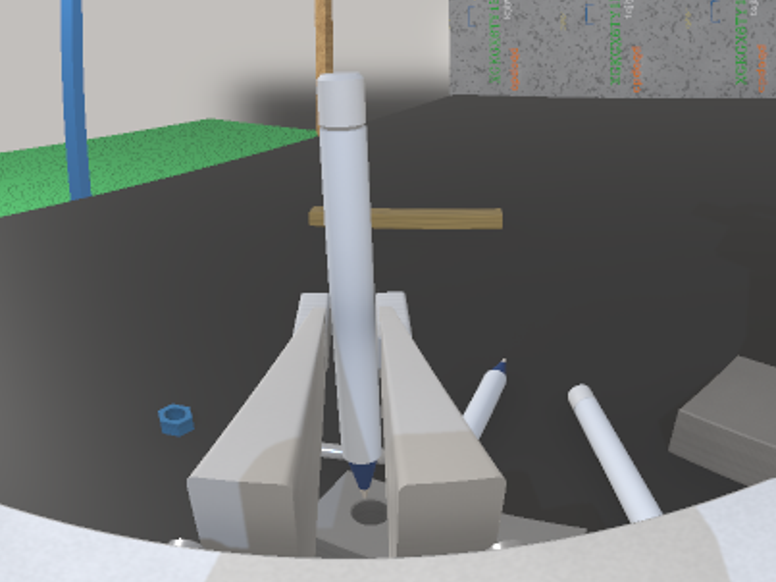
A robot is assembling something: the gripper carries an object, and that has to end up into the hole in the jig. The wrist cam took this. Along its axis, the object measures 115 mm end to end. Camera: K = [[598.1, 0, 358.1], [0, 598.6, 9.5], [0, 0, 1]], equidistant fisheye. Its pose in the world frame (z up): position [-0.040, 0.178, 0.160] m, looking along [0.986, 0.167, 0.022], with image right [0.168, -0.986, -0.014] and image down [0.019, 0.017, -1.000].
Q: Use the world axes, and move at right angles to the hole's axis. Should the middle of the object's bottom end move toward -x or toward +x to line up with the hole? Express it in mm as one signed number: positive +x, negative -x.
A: 2.0

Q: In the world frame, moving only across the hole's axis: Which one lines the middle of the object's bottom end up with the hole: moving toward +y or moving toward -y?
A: -y

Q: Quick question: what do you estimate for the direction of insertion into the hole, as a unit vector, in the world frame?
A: [0.00, 0.00, -1.00]

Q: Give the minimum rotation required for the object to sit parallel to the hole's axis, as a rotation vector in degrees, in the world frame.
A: [2, 0, 0]

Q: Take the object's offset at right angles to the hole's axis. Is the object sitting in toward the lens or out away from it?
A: in

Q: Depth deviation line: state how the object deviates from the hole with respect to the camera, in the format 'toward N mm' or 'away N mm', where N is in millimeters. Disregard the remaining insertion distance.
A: toward 1.7 mm

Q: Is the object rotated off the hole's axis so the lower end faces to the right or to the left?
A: right
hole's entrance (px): (371,511)
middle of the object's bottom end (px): (365,497)
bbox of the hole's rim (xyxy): [351, 499, 390, 524]
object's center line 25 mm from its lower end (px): (360,430)
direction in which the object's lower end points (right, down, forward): [0.05, 1.00, -0.03]
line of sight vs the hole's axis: 43.2°
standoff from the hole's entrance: 8.1 mm
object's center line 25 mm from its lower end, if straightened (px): (364,431)
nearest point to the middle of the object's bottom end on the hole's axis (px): (371,492)
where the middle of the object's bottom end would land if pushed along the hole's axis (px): (365,515)
